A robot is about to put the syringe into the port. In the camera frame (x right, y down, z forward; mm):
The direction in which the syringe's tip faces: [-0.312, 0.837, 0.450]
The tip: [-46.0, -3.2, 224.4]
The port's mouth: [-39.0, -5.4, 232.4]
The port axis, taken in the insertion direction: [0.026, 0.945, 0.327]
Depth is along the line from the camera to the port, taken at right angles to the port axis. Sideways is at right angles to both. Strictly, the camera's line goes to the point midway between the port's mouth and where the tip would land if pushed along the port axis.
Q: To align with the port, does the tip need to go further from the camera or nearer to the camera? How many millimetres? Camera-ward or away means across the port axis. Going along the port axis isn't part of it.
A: Further, 7 mm
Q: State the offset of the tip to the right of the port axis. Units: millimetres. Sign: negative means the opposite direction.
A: -9
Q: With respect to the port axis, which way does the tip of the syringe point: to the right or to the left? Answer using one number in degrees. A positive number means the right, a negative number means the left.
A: -17
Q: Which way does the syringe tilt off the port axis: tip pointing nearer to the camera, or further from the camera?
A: Further
